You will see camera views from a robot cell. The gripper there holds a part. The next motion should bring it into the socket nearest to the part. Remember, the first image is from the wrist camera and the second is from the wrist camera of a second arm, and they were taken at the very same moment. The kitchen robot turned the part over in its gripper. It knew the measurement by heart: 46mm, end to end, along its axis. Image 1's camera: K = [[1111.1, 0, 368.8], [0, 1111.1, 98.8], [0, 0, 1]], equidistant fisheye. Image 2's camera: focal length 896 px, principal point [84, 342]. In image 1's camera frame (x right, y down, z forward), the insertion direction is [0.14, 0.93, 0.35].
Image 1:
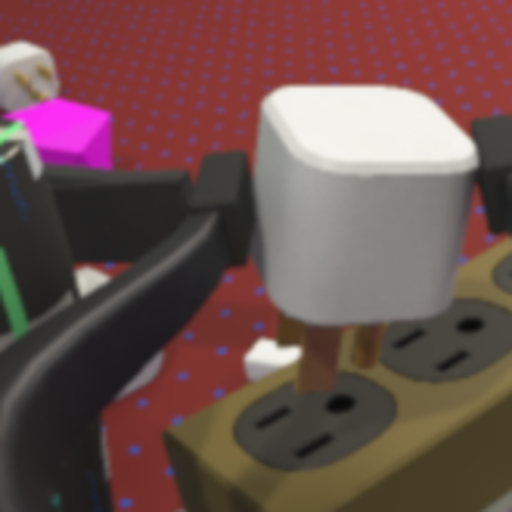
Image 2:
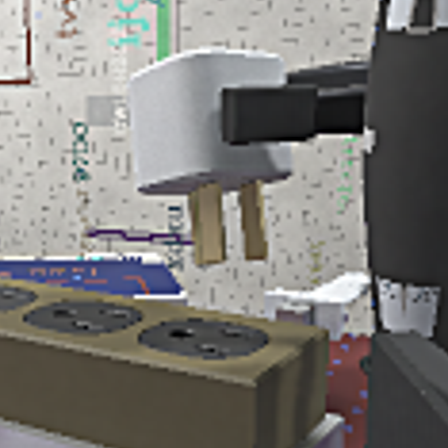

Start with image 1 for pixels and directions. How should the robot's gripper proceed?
Swing the part's upper end 16.0 deg to the left and 2.8 deg further from the camera, pivoting on its leading end. Roll it 20.6 deg anticlockwise, as seen from its upper end. Move the part 4.7 mm to the left and 7.3 mm further from the camera. Then push it straight in.
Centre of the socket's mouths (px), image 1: [314, 418]
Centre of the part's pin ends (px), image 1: [331, 365]
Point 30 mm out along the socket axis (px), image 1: [286, 278]
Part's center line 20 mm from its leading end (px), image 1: [347, 265]
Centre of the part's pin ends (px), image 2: [221, 263]
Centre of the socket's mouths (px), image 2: [203, 337]
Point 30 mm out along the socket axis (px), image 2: [205, 208]
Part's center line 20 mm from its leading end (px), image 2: [213, 178]
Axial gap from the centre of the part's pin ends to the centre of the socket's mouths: 15.6 mm
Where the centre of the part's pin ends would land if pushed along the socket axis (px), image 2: [220, 327]
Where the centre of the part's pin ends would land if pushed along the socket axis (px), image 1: [345, 436]
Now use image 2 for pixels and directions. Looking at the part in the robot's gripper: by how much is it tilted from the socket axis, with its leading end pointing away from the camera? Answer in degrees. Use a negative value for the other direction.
-15.2
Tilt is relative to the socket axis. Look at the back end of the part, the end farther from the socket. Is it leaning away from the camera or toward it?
Away
